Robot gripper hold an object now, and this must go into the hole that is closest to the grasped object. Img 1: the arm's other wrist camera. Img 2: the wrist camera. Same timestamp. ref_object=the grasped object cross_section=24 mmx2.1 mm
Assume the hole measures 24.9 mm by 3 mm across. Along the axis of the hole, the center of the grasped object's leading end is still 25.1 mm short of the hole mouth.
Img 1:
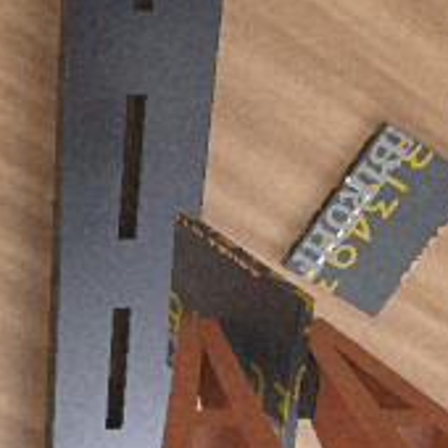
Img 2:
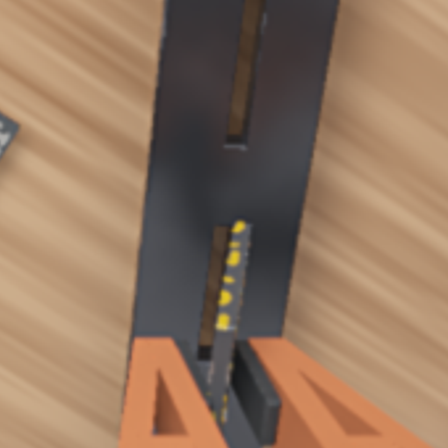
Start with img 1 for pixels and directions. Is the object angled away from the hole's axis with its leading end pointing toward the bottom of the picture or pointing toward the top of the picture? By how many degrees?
1° down
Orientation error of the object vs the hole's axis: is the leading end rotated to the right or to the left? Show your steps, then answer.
Leading end at [176, 289]
30 mm back along its center line: [286, 384]
If it were straight, that would be at [249, 391]
The difference has a component of 38.0 px to the right
At about 7.93 px/mm, that's 38.0 / 7.93 = 4.8 mm
Its tail end leans asin(4.8 / 30) = 9° that way, so its leading end points to the left
Final answer: Left
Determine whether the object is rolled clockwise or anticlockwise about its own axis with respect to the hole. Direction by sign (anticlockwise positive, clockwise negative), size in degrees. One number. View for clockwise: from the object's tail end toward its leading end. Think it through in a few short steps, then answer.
Across its leading end, its midline runs from [171, 360] to [181, 212]
Matched to the hole, that would run from [169, 361] to [183, 212]
So it's rolled about 1° anticlockwise
Final answer: 1
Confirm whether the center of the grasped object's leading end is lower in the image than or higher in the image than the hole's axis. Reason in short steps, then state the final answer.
Leading end at [176, 289], hole at [132, 169]
Gap along the axis ≈ 25.1 mm
Pushed straight in, it lands at [132, 228]
Its miss has a component of 59.9 px toward the bottom of the picture
Scale that way ≈ 5.63 px/mm
Offset = 59.9 / 5.63 = 10.6 mm
Final answer: Lower
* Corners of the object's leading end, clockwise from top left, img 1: [175, 213], [188, 211], [177, 360], [164, 361]
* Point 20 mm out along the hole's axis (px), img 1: [166, 209]
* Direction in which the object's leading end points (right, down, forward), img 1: [-0.30, -0.39, 0.87]
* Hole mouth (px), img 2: [214, 297]
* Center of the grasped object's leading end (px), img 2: [232, 303]
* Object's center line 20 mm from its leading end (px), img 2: [221, 371]
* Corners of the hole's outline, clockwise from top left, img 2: [214, 226], [233, 227], [214, 363], [196, 362]
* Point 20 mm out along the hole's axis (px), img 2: [225, 353]
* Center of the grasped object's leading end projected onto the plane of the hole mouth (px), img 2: [217, 236]
